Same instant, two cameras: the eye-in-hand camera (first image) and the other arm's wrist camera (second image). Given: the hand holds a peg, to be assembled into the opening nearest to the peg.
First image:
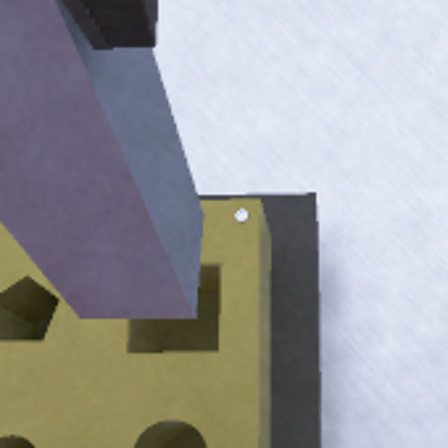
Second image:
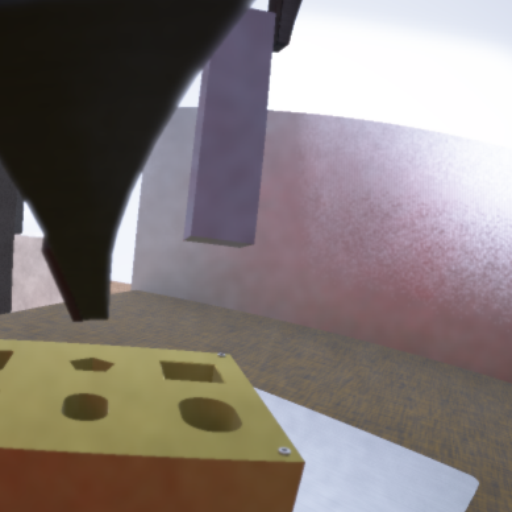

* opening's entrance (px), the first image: (175,307)
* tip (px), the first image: (143,265)
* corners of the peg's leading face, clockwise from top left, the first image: (94,214), (204,215), (195,319), (79,318)
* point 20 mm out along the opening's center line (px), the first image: (161,293)
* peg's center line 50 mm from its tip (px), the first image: (87,156)
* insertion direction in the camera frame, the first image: [0.00, 0.31, 0.95]
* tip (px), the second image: (217,242)
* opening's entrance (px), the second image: (191,371)
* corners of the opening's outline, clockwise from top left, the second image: (160,360), (214,364), (225,383), (165,378)
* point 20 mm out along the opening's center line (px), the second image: (196,327)
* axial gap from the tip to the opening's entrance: 5.82 cm
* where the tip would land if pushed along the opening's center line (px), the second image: (200,373)
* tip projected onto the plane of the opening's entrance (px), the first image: (187,314)
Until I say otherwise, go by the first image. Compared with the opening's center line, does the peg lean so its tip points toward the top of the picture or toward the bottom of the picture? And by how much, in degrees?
down, 8°
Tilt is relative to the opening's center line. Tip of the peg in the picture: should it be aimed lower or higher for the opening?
higher
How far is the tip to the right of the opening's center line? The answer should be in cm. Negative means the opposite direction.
0.37
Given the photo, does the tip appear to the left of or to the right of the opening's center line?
right
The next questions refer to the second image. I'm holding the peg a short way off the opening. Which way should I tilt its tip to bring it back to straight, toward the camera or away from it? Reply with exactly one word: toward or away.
away
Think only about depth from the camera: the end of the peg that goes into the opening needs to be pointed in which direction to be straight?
Away from the camera
